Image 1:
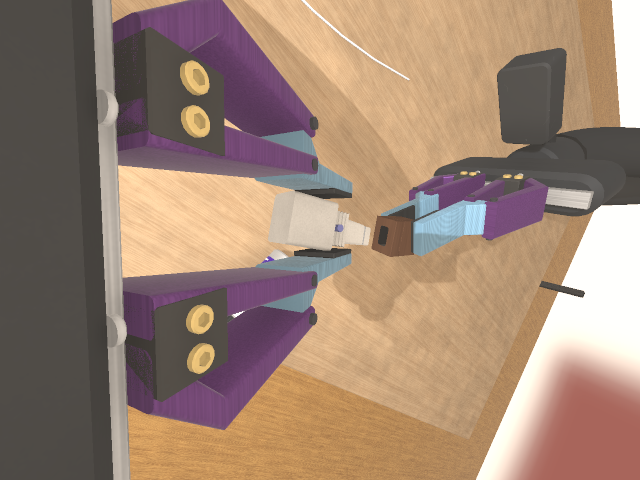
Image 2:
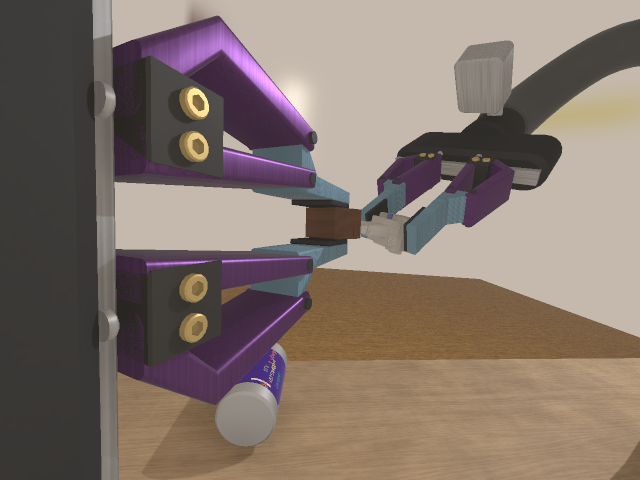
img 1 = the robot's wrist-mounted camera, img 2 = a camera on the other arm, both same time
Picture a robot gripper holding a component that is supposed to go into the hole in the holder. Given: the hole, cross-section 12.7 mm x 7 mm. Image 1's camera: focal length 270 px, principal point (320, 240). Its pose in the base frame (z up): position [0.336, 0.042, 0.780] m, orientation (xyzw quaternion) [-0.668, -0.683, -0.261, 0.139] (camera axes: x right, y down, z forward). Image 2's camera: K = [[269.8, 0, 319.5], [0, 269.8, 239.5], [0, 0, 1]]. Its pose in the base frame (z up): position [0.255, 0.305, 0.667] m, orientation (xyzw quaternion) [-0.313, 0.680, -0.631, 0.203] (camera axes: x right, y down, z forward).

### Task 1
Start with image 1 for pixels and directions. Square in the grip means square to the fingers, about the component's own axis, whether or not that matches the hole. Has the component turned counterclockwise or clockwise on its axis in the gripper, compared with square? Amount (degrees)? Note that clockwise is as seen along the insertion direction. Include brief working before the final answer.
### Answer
Across its tip, its midline runs from (365, 245) to (367, 228)
Square in the fingers, that would run from (365, 245) to (367, 228)
So it's rolled about 0°
Answer: 0 degrees

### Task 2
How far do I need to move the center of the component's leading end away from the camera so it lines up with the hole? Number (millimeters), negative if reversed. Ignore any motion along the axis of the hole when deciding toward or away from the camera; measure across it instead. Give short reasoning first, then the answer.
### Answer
Image 1: tip at (366, 236), hole at (383, 235)
Image 2: tip at (356, 227), hole at (345, 223)
Let g be the gap along the axis, d the offset away from image 1's camera, and s the offset downward in image 1
s ≈ 0.1 mm
In image 1 it looks 10.1 mm out along the axis: 0.68 g + 0.73 d = 10.1
In image 2 it looks 2.3 mm across the axis (down is positive): 0.96 d - 0.28 s = 2.3
Solving: g = 12.2 mm, d = 2.4 mm
Answer: -2.4

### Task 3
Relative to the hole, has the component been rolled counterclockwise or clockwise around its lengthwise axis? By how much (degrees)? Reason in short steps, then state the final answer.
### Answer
Across its tip, its midline runs from (365, 245) to (367, 228)
Matched to the hole, that would run from (364, 244) to (369, 228)
So it's rolled about 13° counterclockwise
Answer: Counterclockwise, 13 degrees

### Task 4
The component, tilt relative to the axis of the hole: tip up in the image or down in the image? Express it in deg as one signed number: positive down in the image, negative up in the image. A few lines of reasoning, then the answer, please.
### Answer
Tip at (366, 236)
50 mm back along its center line: (296, 221)
If it were straight, that would be at (296, 238)
The difference has a component of 17.7 px up in the image
At about 1.9 px/mm, that's 17.7 / 1.9 = 9.3 mm
Its tail end leans asin(9.3 / 50) = 11° that way, so its tip points down in the image
Answer: +11
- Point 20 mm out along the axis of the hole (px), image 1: (359, 236)
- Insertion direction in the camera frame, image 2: [-0.68, 0.02, -0.73]
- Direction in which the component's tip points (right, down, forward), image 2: [-0.80, -0.05, -0.60]
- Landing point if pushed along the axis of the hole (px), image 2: (344, 227)
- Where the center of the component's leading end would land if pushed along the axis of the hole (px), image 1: (380, 236)
